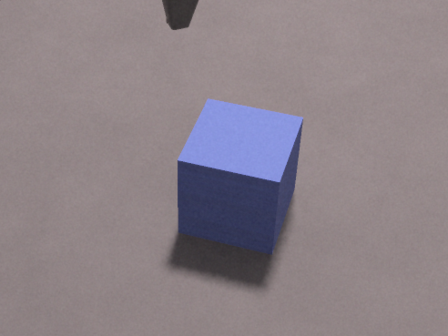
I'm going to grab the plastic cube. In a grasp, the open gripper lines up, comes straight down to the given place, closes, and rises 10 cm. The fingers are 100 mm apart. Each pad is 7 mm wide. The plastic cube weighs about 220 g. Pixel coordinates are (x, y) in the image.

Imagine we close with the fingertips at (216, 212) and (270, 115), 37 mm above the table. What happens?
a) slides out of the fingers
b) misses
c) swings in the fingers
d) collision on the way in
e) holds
e
